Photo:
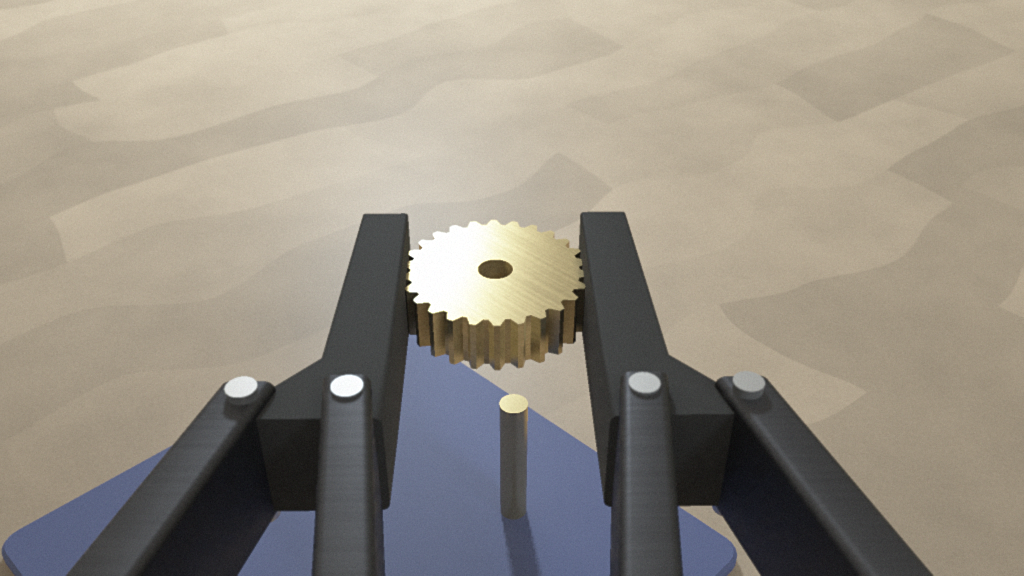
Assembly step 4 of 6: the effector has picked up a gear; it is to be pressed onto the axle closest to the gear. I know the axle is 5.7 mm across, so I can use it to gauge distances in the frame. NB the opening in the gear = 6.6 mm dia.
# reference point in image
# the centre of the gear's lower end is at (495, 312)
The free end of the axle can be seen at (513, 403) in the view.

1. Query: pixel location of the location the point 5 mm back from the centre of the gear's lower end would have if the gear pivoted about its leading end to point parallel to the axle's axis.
(495, 290)
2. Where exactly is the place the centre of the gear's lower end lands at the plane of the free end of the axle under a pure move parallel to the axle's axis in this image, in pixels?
(496, 398)
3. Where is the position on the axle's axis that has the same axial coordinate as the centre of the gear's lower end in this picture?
(514, 317)
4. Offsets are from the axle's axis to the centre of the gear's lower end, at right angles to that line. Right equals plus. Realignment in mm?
3.5 mm
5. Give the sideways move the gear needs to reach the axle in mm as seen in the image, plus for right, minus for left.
+3.5 mm
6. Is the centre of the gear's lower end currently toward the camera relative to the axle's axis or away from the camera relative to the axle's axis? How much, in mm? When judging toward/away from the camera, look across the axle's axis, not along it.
away, 1.7 mm
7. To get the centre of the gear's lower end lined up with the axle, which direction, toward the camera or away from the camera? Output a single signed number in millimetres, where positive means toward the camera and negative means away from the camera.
1.7
